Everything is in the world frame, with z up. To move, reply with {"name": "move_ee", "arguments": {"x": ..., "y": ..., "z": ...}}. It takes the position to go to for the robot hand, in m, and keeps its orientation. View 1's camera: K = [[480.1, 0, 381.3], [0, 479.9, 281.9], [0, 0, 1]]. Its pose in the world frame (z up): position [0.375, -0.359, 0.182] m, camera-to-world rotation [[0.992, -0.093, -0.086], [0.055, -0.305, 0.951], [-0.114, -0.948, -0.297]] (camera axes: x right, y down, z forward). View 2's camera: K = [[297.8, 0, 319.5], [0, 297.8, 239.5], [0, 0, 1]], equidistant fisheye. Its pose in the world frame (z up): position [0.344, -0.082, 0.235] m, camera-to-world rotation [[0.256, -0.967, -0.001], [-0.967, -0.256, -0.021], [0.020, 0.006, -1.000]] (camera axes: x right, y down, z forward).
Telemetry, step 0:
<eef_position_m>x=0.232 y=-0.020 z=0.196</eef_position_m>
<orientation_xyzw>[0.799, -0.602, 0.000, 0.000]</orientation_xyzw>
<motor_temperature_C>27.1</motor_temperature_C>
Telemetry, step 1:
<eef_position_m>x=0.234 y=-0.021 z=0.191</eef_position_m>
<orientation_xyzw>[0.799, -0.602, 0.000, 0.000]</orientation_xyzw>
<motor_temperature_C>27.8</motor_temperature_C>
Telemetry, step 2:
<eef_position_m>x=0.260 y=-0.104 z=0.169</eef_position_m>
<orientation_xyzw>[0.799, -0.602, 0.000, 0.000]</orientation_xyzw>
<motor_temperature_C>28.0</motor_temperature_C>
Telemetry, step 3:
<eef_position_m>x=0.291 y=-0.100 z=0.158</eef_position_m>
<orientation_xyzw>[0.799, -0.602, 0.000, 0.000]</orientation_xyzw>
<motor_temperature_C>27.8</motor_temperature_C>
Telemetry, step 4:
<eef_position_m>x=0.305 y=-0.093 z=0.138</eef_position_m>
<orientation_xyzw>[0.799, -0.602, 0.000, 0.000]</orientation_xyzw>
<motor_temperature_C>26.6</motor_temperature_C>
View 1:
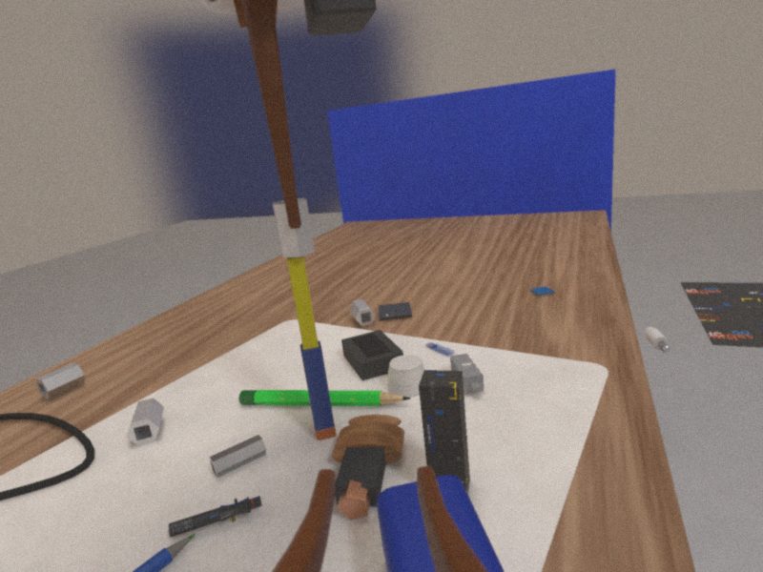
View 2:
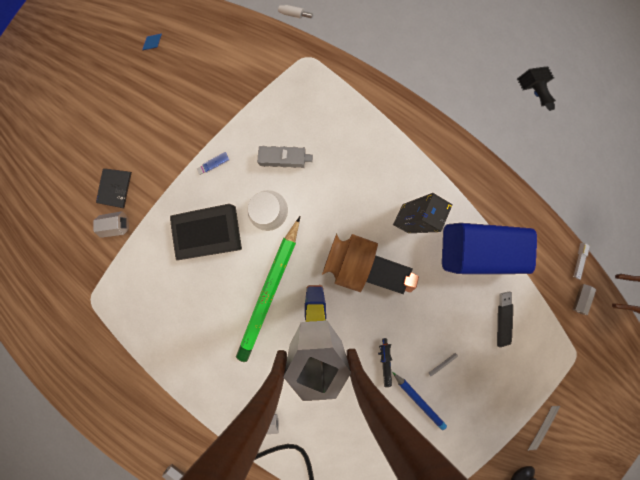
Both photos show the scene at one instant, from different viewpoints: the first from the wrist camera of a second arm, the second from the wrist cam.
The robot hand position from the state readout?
x=0.305 y=-0.093 z=0.138
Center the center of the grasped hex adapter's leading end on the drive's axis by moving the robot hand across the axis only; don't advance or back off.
{"name": "move_ee", "arguments": {"x": 0.303, "y": -0.094, "z": 0.138}}
